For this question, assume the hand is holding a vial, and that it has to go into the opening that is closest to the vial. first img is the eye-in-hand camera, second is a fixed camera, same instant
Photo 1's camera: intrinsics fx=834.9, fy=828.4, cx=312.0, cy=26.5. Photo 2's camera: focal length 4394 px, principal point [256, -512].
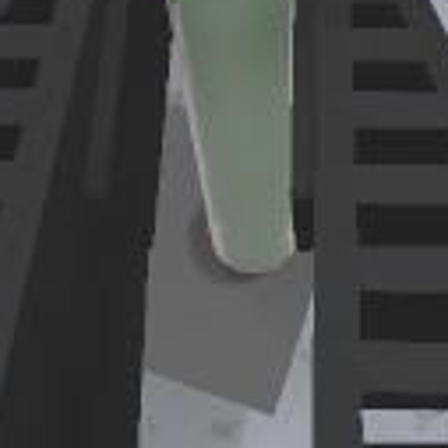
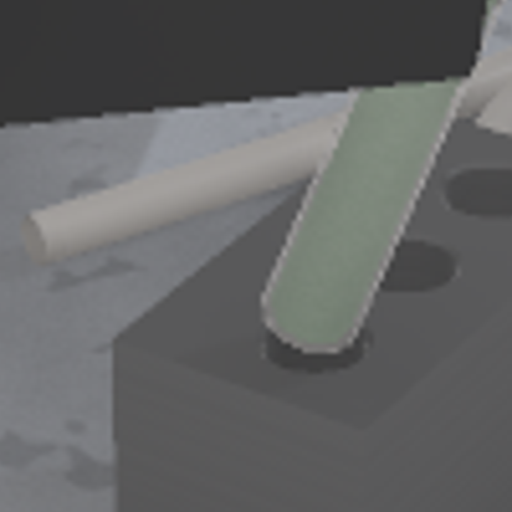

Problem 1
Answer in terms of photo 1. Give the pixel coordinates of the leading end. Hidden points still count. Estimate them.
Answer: [255, 234]

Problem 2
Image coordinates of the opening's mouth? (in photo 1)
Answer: [234, 236]

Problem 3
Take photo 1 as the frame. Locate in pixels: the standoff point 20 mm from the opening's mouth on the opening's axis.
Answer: [218, 219]

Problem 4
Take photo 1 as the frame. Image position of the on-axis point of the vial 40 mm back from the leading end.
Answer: [236, 31]

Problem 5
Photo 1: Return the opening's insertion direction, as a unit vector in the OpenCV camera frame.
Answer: [0.00, 0.32, 0.95]

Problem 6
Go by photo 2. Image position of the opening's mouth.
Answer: [314, 340]

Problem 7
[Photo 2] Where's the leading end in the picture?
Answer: [306, 323]

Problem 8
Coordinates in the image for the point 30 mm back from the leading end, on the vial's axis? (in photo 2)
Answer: [402, 103]

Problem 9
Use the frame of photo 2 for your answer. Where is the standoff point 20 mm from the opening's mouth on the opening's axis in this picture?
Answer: [314, 176]

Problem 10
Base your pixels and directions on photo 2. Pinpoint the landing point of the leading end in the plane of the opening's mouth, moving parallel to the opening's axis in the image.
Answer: [306, 354]

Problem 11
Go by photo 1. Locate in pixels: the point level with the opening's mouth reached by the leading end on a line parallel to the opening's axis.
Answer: [257, 237]

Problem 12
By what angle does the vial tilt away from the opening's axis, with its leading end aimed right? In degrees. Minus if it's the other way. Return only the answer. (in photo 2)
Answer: -19

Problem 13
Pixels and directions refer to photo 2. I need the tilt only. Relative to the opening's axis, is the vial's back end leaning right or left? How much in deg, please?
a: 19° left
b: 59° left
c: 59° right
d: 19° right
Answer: d

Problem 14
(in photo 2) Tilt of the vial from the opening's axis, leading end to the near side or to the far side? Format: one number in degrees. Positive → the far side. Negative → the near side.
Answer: 6

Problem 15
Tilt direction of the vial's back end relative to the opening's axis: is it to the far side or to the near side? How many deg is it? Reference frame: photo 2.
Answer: near side, 6°

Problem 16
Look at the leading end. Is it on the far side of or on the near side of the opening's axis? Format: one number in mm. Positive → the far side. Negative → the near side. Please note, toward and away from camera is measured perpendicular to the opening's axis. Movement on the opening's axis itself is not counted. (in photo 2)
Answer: -2.7

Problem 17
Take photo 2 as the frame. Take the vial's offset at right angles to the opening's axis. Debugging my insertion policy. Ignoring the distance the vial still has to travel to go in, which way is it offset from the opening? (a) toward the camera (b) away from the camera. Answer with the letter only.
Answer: a

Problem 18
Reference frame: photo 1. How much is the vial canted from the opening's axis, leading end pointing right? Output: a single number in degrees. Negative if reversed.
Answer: -1

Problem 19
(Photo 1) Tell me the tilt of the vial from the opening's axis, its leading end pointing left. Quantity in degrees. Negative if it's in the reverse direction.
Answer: 1

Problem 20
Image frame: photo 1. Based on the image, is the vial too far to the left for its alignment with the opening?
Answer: No

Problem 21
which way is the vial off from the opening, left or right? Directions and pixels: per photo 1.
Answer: right
